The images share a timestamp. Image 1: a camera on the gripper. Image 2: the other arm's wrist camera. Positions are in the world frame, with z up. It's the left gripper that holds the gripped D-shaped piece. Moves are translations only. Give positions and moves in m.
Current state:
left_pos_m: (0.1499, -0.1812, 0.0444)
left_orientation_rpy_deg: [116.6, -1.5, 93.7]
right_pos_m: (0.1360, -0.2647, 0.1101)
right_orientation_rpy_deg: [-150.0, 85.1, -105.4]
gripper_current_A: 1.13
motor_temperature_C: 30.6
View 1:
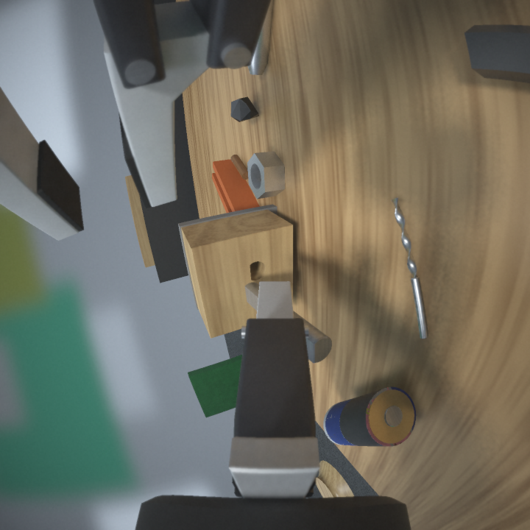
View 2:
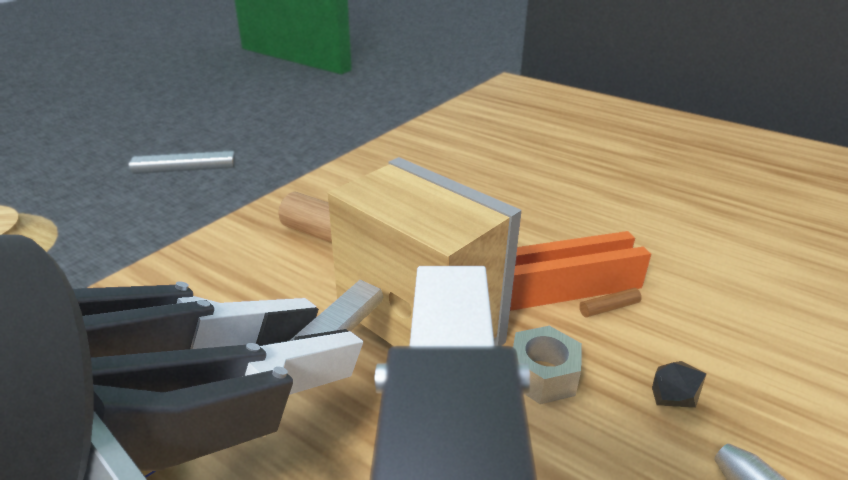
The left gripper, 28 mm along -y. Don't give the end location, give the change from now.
(0.0000, -0.0280, 0.0000)
